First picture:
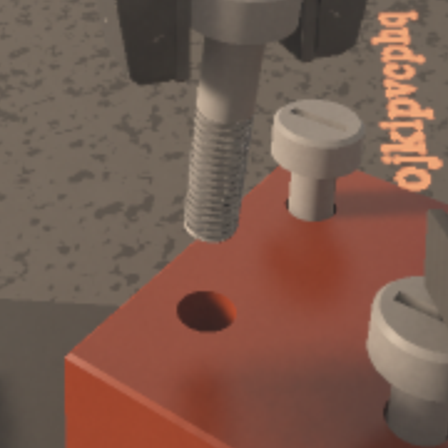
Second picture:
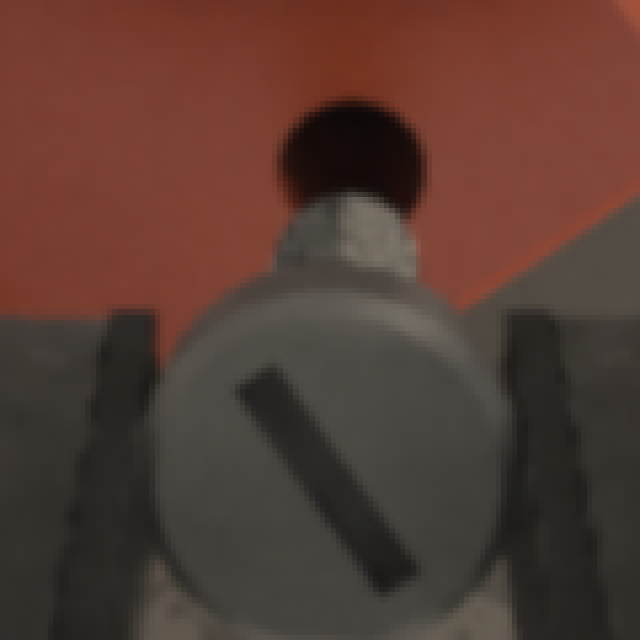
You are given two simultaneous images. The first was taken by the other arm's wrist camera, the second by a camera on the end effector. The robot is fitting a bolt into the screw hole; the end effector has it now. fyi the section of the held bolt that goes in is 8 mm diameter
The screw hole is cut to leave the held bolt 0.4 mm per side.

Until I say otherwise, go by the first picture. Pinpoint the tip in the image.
(210, 224)
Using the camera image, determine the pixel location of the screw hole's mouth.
(206, 311)
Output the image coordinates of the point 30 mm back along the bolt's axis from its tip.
(233, 48)
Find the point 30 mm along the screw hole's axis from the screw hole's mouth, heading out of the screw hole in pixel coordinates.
(215, 136)
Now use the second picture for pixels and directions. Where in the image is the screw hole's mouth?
(352, 171)
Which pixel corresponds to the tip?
(345, 265)
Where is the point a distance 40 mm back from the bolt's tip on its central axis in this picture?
(329, 468)
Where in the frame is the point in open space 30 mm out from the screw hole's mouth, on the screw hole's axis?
(350, 350)
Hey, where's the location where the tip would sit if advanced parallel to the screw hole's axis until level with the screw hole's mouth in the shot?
(347, 184)
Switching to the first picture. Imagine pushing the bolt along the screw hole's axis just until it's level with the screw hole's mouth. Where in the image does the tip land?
(206, 306)
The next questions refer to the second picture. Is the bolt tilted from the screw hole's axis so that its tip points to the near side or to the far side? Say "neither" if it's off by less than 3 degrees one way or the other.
Far side
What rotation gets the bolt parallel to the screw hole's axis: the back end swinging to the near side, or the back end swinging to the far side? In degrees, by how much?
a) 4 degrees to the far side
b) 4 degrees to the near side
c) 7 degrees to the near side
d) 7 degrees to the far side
d
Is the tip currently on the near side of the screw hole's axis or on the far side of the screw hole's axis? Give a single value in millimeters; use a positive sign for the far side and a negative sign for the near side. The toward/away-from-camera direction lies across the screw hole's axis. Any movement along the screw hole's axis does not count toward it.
+0.8
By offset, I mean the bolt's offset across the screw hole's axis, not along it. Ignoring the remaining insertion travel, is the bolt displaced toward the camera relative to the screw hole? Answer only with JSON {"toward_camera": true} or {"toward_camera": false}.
{"toward_camera": false}
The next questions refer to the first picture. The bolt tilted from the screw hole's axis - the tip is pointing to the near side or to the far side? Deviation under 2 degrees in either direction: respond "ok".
Far side
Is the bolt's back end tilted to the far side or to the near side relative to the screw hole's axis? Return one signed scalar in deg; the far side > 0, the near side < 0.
-6
